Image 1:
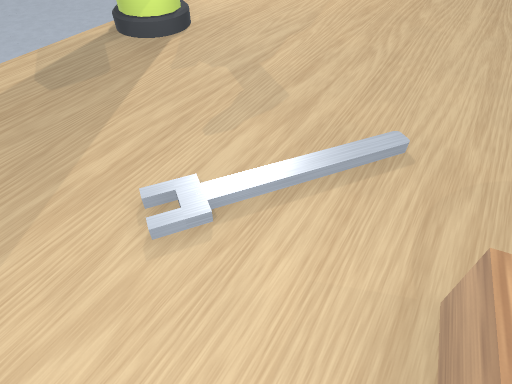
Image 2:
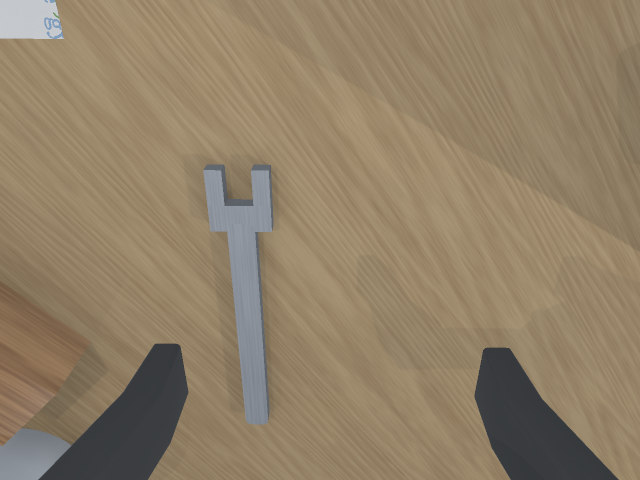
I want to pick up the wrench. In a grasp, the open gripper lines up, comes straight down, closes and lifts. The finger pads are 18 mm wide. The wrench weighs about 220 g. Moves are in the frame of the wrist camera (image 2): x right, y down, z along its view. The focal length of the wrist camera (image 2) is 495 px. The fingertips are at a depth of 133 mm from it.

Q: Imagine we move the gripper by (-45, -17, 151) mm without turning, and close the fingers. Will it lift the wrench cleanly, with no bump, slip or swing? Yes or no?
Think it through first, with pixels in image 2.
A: Open fingertips: (178, 271) and (315, 273)
Their height above the table: 5 mm
Way in: clear.
The fingers overlap it by 4 mm from their tips.
Width at the pads: 14 mm
Once gripped, the pads press on it head-on.
Weight: about 220 g
Center of mass: (248, 299), 20 mm horizontally from the middle of where it's gripped
The pads can hold that.
Answer: Yes

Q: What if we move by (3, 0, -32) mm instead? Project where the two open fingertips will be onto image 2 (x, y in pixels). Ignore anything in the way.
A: (159, 410) and (544, 416)

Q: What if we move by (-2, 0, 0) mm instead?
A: (175, 370) and (469, 374)
